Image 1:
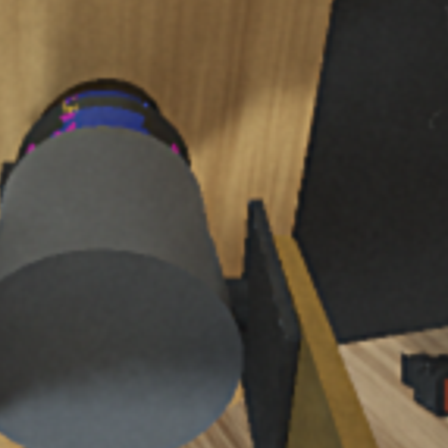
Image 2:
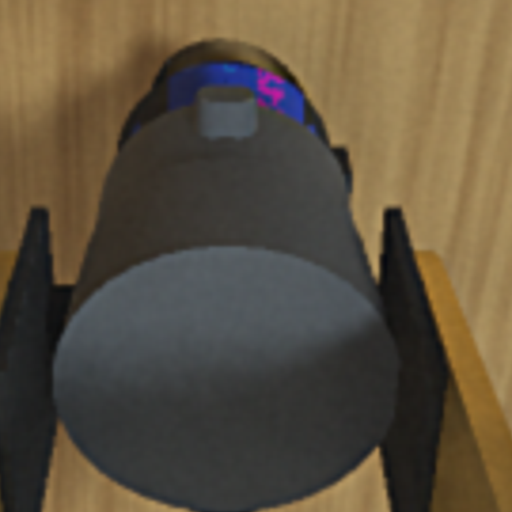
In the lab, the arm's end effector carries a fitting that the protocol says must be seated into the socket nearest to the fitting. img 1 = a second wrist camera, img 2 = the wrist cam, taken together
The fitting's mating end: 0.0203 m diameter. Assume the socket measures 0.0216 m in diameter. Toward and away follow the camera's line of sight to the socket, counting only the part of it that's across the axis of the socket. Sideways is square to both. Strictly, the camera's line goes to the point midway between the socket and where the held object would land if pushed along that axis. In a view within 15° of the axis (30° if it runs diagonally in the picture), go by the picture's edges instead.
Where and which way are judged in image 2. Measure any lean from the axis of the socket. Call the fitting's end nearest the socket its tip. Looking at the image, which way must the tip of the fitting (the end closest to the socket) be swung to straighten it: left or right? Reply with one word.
right

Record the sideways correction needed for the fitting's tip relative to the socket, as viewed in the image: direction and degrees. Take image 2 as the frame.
Right, 14.1°
